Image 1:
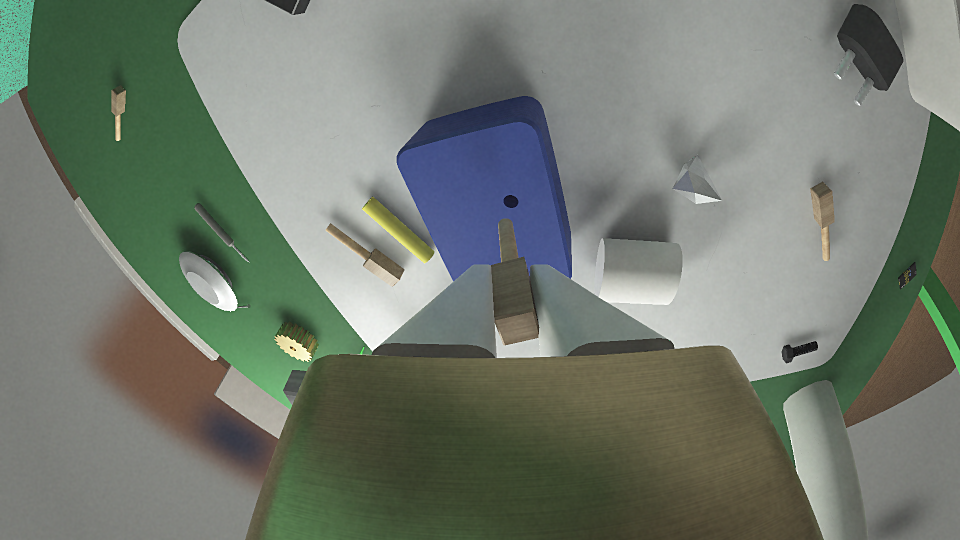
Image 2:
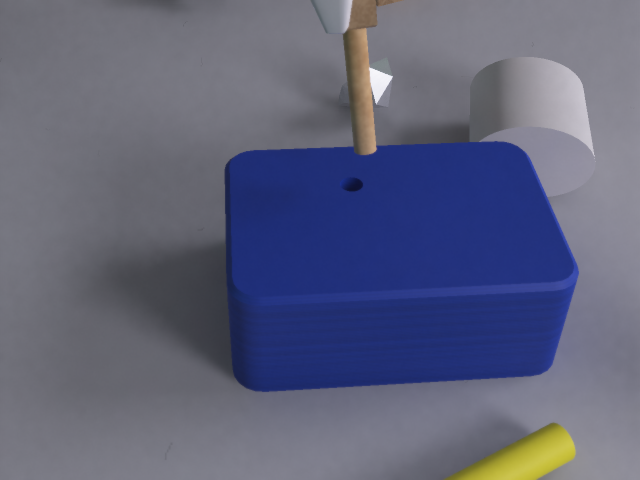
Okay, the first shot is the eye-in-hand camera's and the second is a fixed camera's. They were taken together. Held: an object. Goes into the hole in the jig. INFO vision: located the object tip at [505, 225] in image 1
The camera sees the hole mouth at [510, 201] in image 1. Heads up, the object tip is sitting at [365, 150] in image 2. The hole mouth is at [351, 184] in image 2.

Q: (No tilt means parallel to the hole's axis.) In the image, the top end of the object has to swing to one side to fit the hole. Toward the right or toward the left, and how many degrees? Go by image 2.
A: Toward the right, 8°

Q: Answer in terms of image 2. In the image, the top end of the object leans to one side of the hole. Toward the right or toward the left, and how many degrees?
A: Toward the left, 8°

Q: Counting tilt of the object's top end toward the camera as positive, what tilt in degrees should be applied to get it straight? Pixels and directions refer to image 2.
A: 11°

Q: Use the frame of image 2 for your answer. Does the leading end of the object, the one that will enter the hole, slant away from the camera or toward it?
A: toward
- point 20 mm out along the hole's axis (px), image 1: [504, 233]
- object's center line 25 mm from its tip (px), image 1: [510, 262]
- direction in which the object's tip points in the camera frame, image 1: [0.00, -0.55, 0.84]
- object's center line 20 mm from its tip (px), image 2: [357, 69]
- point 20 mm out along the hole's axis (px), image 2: [355, 116]
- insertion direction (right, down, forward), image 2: [-0.02, 0.75, 0.66]
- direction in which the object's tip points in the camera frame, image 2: [0.11, 0.86, 0.49]
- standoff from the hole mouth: 11.3 mm
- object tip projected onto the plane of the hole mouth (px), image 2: [362, 187]
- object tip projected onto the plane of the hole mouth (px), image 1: [509, 207]

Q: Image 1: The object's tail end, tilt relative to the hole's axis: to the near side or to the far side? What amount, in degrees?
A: 11 degrees to the near side

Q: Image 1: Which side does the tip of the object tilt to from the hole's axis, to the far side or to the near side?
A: far side
